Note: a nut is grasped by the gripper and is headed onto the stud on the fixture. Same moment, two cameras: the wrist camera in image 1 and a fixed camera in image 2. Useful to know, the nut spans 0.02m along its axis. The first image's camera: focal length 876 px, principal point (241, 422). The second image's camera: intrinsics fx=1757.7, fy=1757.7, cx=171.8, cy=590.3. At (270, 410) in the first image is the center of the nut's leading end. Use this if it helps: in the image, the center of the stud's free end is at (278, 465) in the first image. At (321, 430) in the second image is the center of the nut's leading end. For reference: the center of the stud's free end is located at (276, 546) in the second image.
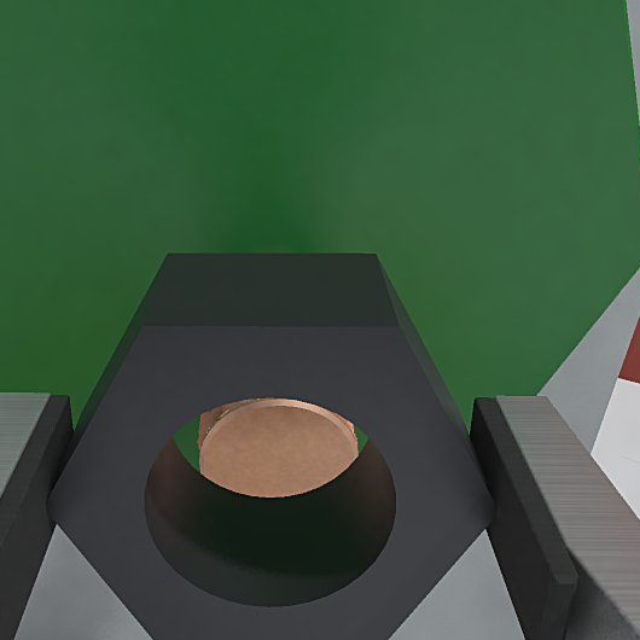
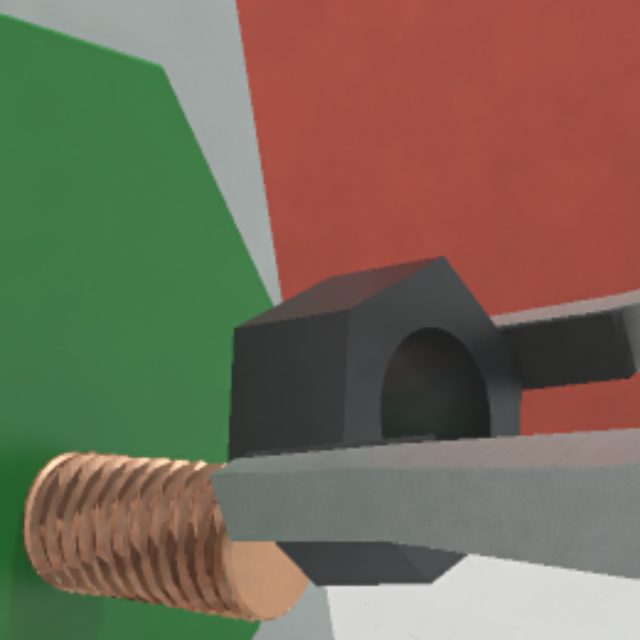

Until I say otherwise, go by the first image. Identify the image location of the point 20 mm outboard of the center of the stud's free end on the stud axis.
(283, 569)

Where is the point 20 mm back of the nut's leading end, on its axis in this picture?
(269, 507)

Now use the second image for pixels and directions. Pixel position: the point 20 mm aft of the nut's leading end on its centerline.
(435, 419)

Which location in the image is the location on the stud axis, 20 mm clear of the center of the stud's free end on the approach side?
(386, 560)

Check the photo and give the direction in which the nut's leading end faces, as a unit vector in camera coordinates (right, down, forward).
[-0.70, 0.01, 0.71]

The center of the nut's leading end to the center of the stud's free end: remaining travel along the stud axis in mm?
13.7 mm

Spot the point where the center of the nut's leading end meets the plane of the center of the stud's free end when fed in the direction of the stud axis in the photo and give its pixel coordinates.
(245, 425)

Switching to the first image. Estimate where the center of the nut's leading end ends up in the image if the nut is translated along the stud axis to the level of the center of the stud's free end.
(267, 346)

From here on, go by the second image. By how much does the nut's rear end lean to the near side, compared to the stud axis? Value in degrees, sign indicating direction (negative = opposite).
6

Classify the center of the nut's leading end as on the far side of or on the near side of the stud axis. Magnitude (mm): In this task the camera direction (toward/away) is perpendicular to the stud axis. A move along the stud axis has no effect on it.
Near side, 10.7 mm

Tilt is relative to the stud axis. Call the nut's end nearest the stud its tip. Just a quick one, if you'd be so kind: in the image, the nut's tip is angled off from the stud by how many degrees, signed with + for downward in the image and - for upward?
+7°

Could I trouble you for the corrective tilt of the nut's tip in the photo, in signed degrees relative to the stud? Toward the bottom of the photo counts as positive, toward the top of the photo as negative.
-7°

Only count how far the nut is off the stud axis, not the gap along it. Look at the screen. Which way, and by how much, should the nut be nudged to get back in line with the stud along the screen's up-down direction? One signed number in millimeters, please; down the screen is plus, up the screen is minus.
+17.6 mm

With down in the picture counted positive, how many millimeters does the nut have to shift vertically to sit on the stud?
17.6 mm
